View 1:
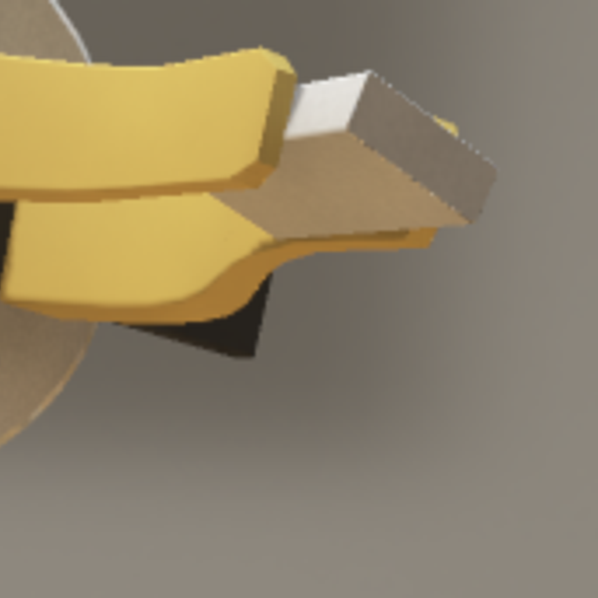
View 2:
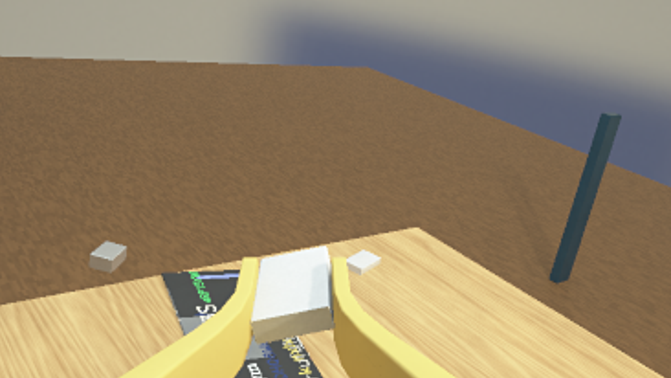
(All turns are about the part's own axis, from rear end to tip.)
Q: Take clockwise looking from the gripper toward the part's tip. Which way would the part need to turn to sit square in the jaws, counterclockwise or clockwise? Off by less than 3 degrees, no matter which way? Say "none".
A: Clockwise
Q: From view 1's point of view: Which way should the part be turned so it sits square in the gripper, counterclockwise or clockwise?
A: Counterclockwise
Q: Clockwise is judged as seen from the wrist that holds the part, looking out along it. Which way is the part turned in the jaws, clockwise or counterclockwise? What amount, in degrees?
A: Counterclockwise, 13 degrees
